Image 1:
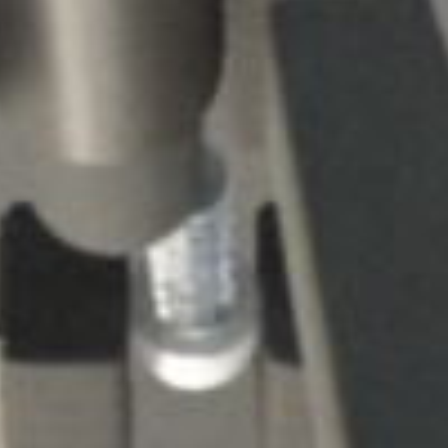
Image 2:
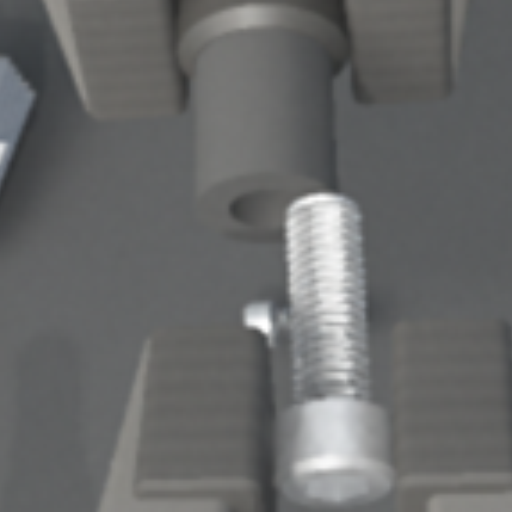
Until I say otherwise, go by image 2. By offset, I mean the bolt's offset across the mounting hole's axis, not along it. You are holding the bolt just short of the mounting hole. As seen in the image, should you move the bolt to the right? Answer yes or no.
No
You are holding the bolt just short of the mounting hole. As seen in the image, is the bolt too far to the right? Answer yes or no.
Yes
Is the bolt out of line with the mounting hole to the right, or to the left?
right
